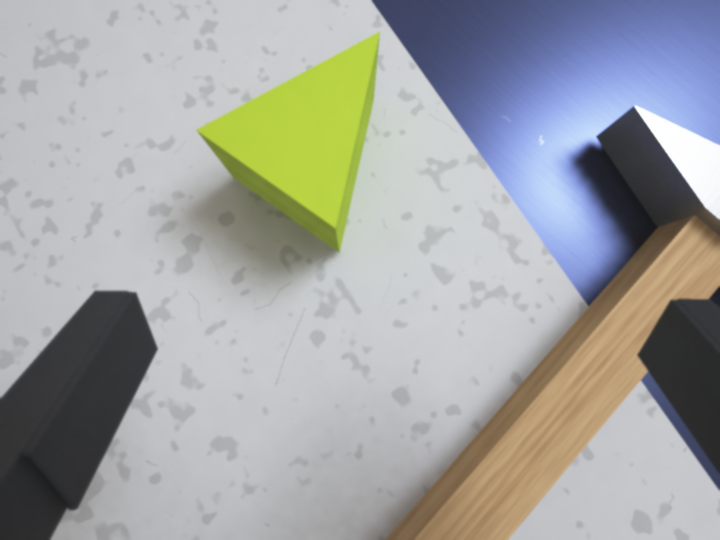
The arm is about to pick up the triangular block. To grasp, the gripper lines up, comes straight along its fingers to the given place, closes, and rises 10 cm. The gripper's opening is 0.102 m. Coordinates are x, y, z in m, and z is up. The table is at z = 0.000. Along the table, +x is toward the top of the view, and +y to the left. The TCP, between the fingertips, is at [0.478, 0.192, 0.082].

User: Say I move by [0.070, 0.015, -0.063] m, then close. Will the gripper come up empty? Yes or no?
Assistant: No

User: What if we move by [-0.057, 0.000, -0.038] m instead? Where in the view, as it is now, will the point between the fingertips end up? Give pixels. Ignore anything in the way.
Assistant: [389, 535]

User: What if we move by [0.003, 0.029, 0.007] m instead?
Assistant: [249, 308]
